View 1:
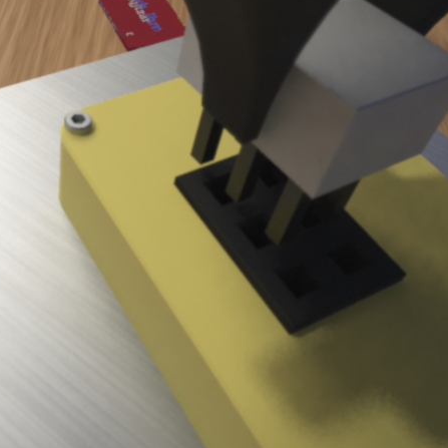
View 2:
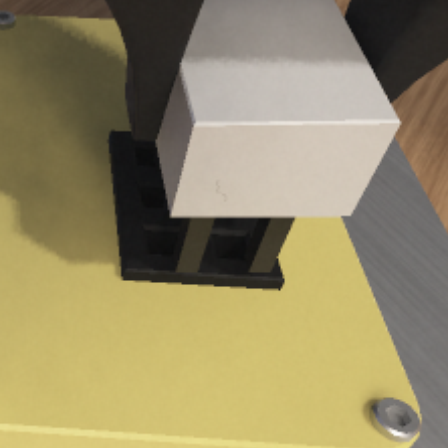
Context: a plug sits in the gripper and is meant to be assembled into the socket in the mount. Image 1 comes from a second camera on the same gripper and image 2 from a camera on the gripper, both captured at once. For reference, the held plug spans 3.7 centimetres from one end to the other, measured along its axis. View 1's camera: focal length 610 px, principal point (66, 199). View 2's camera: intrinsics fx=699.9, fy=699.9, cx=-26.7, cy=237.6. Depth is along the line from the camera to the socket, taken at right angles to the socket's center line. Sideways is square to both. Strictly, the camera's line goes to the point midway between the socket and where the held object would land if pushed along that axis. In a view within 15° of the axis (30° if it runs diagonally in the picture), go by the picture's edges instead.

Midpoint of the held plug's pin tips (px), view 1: (261, 185)
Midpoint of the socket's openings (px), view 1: (285, 221)
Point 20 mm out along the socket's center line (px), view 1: (320, 153)
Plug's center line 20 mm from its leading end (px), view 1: (292, 107)
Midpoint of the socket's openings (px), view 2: (188, 196)
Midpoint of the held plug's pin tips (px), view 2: (208, 211)
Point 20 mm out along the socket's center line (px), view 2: (216, 111)
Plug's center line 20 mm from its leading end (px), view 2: (234, 126)
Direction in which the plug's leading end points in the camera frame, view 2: [0.05, 0.64, 0.76]
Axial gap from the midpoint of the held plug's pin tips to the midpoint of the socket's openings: 3.7 mm
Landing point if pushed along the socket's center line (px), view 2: (202, 225)
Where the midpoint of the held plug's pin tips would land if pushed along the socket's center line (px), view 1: (256, 196)

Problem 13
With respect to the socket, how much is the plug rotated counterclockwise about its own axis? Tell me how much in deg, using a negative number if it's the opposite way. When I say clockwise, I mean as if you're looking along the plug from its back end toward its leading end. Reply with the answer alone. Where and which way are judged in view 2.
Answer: +2

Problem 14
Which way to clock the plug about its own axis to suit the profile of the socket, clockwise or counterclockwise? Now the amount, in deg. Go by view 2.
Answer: 2 degrees clockwise

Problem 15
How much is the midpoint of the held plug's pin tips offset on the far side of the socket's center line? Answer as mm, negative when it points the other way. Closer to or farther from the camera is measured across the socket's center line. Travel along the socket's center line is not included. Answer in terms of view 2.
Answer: -6.7

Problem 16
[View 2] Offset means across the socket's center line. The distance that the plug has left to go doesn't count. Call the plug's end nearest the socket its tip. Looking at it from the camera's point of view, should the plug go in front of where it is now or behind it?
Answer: behind

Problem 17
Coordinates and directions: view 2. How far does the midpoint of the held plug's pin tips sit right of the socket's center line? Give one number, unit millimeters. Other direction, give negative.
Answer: +4.1

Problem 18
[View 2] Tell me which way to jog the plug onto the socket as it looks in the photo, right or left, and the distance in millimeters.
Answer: Left, 4.1 millimeters

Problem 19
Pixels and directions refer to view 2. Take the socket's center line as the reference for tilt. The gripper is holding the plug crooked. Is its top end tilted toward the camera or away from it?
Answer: toward

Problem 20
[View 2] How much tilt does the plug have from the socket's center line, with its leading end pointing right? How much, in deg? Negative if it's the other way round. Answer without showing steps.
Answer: +2

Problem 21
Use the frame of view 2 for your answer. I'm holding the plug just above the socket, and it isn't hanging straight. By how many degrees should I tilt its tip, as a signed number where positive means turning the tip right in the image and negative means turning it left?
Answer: -2°

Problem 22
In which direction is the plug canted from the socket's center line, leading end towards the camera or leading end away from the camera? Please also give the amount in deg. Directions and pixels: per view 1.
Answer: 5 degrees towards

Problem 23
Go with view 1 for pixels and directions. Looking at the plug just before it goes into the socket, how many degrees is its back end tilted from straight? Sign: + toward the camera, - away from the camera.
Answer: -5°
